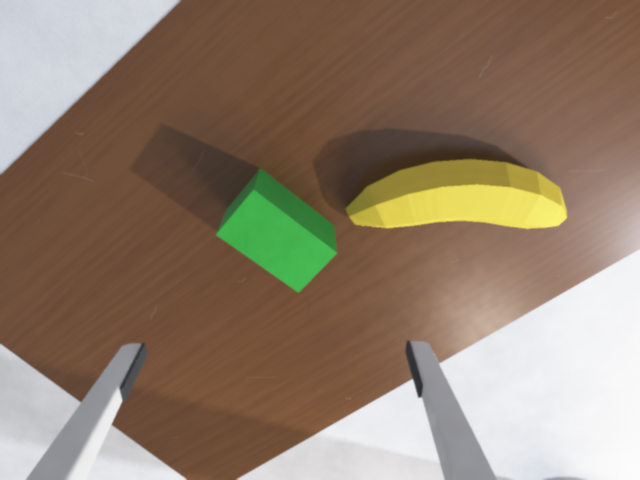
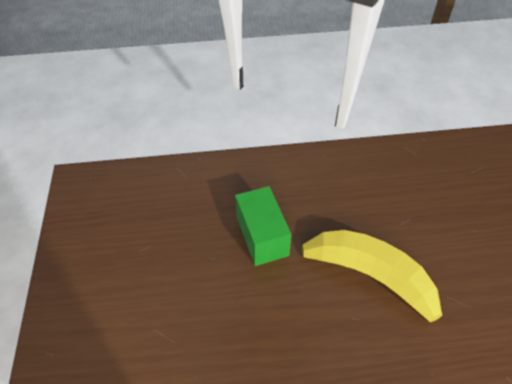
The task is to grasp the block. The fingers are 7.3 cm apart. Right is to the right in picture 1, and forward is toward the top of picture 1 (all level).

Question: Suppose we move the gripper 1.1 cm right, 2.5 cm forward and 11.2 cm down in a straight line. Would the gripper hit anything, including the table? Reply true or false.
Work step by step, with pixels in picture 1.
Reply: Path of the gripper's tip: (276, 347) to (314, 153)
Height above the table: 14.0 cm to 2.8 cm
Nothing is in the way.
Answer: false
